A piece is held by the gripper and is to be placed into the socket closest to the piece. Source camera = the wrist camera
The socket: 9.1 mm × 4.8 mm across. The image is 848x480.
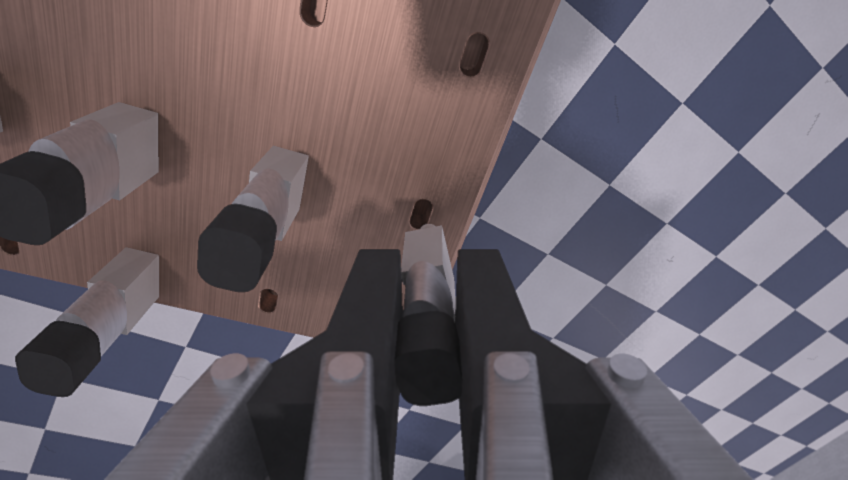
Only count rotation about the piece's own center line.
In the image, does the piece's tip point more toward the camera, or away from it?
away

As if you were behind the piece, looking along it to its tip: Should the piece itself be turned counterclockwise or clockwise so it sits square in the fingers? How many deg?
clockwise, 12 degrees

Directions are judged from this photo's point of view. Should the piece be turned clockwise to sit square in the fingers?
yes

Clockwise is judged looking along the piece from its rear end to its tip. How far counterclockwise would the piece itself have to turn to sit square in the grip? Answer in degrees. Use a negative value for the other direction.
-12

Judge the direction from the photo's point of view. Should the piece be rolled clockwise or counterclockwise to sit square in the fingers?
clockwise
